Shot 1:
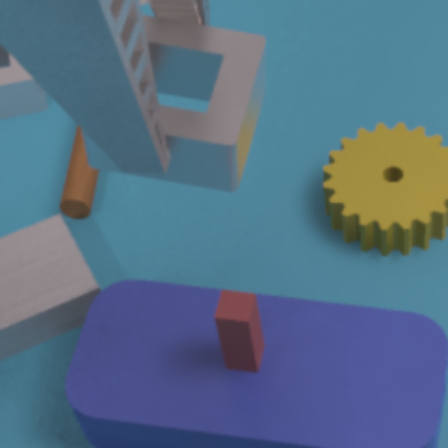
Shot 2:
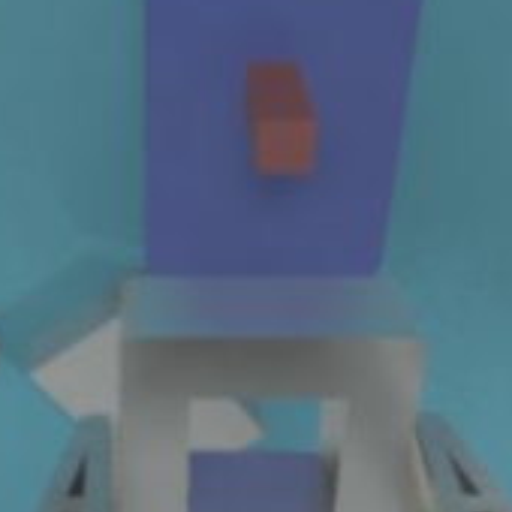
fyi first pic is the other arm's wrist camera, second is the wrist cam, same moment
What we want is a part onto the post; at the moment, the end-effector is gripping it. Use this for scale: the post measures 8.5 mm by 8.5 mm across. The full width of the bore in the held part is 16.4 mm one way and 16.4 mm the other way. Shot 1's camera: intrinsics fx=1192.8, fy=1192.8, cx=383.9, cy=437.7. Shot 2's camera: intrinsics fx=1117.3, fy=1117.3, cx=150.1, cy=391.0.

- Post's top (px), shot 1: (235, 305)
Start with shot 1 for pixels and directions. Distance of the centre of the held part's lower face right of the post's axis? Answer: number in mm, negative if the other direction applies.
-3.8
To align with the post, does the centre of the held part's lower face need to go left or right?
Right
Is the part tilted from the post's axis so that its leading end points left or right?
Left
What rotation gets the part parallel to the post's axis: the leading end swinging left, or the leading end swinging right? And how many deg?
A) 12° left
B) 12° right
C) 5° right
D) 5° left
C
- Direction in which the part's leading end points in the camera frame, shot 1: [-0.08, 0.49, 0.87]
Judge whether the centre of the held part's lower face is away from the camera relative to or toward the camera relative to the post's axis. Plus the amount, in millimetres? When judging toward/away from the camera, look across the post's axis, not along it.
11.0 mm away
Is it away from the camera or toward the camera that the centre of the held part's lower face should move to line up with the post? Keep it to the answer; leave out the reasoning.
Toward
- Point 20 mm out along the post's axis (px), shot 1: (224, 254)
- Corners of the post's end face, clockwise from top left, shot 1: (221, 289), (255, 293), (248, 321), (214, 317)
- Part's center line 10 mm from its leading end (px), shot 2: (261, 442)
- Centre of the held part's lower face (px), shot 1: (179, 125)
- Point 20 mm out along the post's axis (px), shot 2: (301, 211)
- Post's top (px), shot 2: (285, 147)
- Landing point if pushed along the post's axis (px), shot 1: (212, 273)
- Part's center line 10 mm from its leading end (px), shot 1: (176, 90)
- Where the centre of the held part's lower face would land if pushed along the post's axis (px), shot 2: (224, 193)
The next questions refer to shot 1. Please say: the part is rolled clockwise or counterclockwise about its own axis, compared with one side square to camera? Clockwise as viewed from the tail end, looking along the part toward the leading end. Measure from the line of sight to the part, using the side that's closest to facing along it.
Clockwise
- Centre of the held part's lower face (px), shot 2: (254, 394)
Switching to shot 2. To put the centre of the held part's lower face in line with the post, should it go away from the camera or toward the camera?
Toward
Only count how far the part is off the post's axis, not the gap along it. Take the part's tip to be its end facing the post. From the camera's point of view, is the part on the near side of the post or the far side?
The far side.
